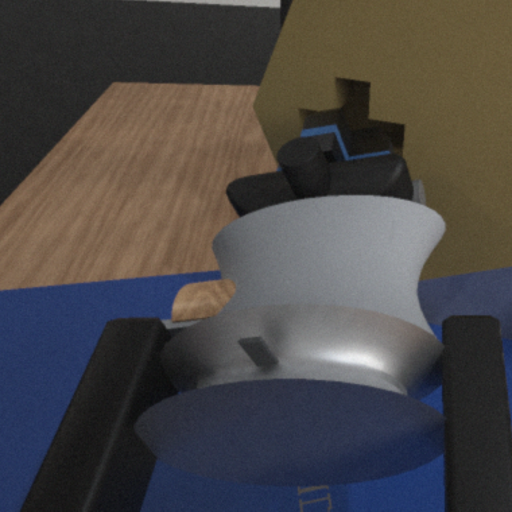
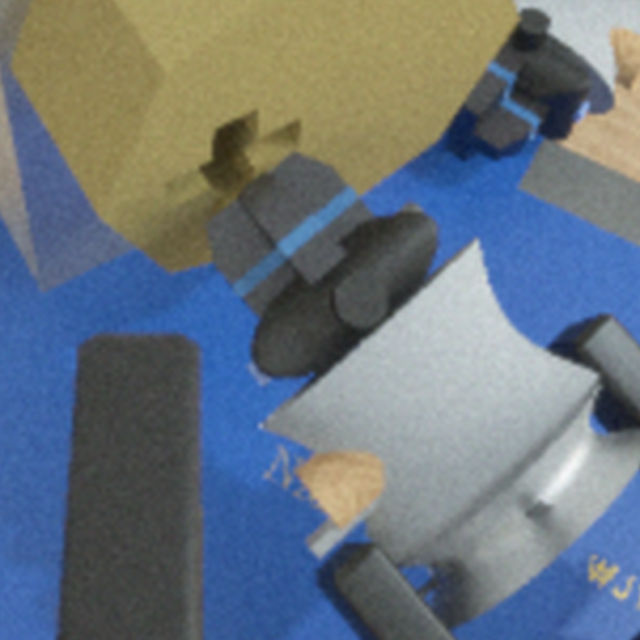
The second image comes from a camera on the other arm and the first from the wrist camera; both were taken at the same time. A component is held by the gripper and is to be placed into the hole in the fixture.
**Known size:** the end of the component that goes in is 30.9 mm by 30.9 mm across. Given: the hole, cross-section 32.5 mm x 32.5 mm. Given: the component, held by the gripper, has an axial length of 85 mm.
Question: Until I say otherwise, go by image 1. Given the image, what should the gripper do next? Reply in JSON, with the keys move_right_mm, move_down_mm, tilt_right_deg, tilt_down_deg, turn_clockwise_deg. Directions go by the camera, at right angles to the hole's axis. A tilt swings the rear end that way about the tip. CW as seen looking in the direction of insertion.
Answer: {"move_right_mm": 0.4, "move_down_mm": -0.4, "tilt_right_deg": -11, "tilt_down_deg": -19, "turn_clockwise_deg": 15}
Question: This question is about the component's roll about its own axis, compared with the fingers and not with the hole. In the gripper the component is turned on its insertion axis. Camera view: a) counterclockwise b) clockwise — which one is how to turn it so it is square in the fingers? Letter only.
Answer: b
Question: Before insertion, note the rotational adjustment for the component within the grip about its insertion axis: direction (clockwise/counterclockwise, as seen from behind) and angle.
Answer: Clockwise, 10.8°
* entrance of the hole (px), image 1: (350, 133)
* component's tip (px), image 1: (342, 141)
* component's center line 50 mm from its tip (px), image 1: (319, 283)
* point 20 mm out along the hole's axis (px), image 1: (327, 157)
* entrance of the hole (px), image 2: (233, 163)
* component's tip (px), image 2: (249, 189)
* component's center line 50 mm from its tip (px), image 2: (413, 382)
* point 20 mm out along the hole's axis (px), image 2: (284, 237)
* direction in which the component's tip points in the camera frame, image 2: [-0.64, -0.74, 0.19]
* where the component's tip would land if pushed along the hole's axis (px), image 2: (232, 165)
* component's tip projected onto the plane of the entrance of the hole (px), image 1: (349, 134)
